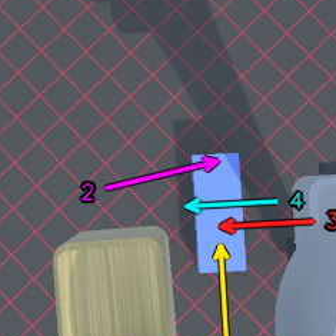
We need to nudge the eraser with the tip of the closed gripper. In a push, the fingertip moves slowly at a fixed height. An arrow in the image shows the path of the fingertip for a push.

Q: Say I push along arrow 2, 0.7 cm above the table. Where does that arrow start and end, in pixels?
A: From (106, 188) to (216, 161)

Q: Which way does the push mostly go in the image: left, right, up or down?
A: right

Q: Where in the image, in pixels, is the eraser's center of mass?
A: (218, 211)

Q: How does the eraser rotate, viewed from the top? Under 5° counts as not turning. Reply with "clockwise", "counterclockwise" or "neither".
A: clockwise
